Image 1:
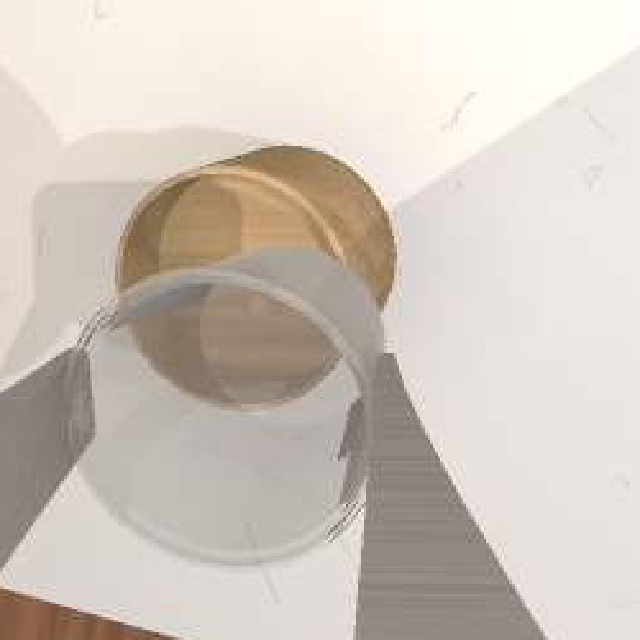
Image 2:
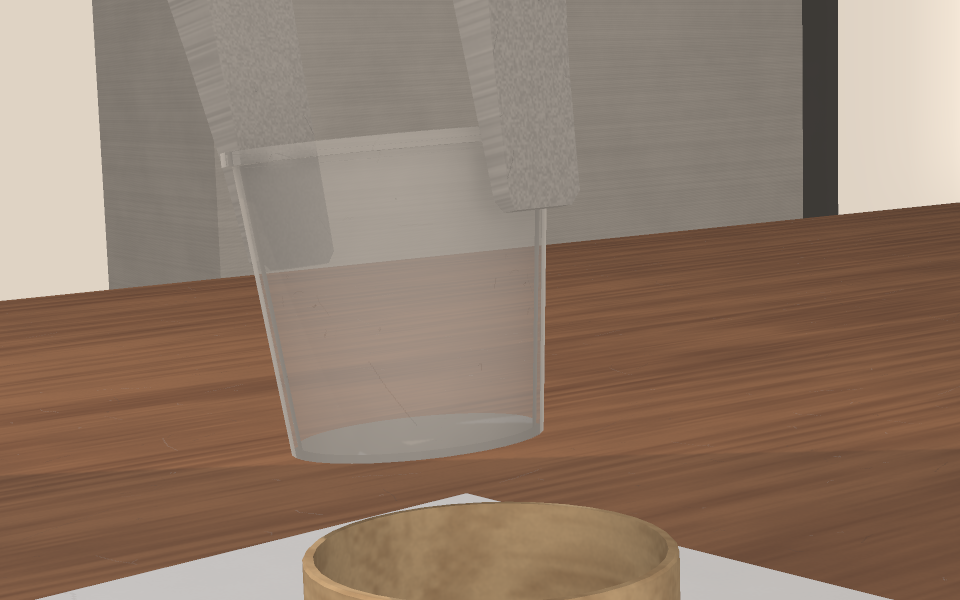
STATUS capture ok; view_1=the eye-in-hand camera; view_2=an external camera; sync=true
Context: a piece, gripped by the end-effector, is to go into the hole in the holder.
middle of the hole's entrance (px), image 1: (230, 293)
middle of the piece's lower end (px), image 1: (290, 339)
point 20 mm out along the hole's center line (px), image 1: (190, 319)
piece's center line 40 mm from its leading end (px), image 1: (227, 418)
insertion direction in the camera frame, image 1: [0.21, -0.31, 0.93]
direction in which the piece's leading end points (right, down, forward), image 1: [0.12, -0.33, 0.94]
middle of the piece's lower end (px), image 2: (417, 439)
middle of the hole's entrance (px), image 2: (490, 548)
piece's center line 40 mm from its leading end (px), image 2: (391, 166)
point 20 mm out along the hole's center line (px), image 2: (486, 407)
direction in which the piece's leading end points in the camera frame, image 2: [0.09, 0.99, 0.07]
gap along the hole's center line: 12.6 mm
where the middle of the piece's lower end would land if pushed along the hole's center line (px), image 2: (420, 523)
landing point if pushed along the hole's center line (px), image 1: (309, 321)

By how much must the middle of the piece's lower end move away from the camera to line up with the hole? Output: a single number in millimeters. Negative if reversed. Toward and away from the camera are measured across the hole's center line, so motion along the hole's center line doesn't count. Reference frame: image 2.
-14.6

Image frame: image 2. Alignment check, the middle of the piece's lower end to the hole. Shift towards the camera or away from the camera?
towards

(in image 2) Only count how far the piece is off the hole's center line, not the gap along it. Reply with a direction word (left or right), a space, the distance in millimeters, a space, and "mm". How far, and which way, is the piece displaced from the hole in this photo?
left 9.8 mm

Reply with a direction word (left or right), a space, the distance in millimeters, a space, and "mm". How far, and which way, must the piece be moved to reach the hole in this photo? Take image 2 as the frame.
right 9.8 mm

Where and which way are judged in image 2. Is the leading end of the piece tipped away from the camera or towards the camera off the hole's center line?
towards

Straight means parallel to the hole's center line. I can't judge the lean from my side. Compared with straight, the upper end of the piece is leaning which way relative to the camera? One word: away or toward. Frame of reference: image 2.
away

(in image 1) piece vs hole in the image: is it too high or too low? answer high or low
low

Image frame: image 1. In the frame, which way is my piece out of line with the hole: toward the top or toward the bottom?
bottom
